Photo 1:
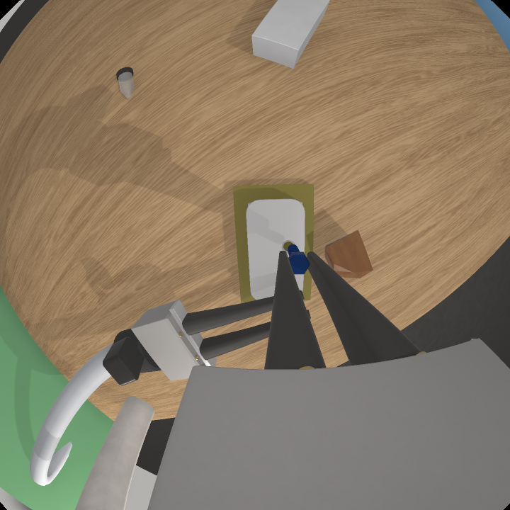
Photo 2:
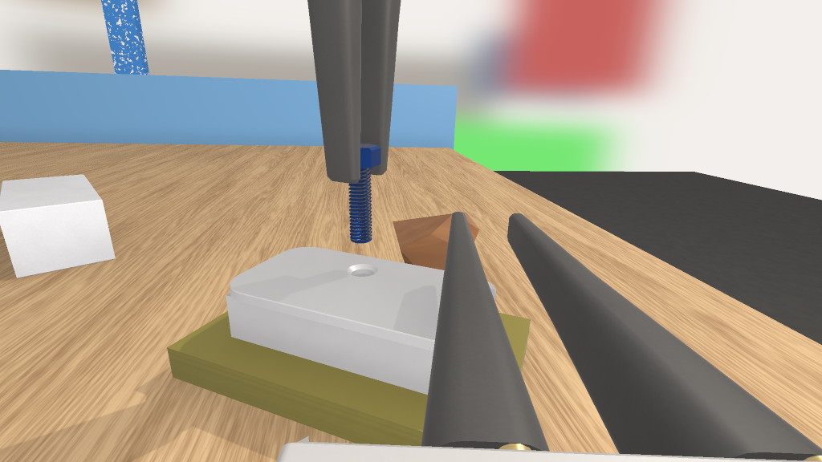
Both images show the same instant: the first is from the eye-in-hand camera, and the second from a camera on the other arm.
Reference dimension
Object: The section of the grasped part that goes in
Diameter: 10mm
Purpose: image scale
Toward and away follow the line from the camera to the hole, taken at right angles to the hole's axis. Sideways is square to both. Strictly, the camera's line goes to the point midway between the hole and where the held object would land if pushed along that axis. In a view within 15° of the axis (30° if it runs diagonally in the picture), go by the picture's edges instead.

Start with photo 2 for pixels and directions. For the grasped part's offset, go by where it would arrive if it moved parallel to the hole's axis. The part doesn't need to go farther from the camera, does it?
No, it doesn't.
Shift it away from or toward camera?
Toward
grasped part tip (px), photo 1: (292, 249)
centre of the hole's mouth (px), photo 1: (288, 247)
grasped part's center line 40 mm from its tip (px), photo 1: (298, 264)
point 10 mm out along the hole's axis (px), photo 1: (289, 249)
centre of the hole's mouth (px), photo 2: (362, 270)
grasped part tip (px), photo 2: (361, 239)
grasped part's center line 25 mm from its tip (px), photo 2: (359, 185)
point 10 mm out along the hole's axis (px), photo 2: (362, 249)
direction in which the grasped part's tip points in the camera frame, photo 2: [-0.02, 0.94, 0.34]
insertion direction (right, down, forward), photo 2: [-0.03, 0.95, 0.32]
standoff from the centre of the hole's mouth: 13.8 mm
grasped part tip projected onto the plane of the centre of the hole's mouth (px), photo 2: (361, 267)
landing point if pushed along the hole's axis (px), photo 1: (290, 245)
